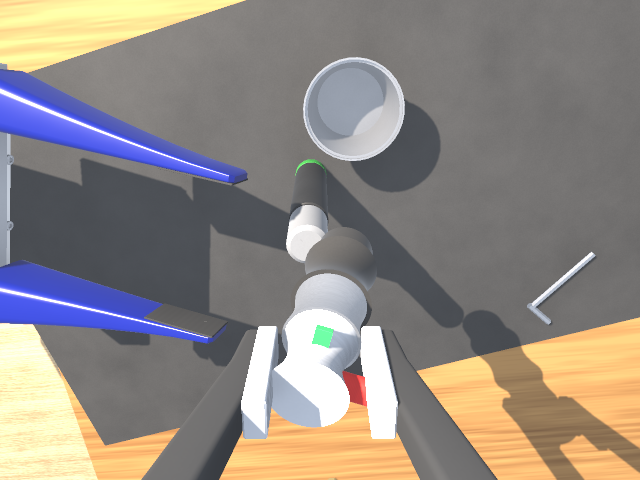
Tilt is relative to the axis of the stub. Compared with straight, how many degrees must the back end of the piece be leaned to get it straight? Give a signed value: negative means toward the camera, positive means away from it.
-3°
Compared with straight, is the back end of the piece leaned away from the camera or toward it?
Away from the camera
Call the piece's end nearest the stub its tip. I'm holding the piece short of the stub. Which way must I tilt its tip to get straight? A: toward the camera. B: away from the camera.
B
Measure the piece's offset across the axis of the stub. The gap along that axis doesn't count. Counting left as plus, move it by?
16.8 mm
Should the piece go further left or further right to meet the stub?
left
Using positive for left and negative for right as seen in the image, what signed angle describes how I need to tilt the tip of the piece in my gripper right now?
10°
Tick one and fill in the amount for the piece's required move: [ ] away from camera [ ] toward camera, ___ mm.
Toward camera, 1.3 mm
